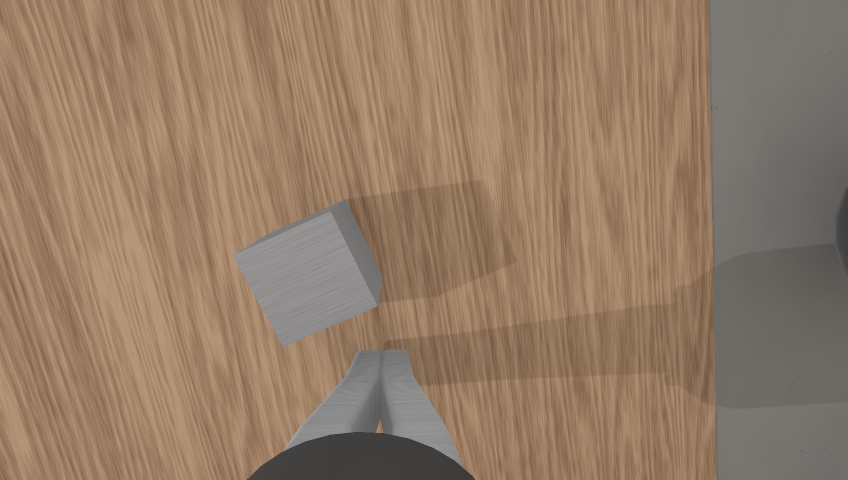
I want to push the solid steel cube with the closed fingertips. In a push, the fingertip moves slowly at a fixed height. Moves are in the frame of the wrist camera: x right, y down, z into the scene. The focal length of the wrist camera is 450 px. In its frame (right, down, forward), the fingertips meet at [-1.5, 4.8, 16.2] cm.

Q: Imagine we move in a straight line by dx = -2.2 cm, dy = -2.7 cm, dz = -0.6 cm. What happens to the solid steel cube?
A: It slides, and turns clockwise by about 25° (seen from above).

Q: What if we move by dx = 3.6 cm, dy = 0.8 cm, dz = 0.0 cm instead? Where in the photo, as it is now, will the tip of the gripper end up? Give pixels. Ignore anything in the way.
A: [482, 395]
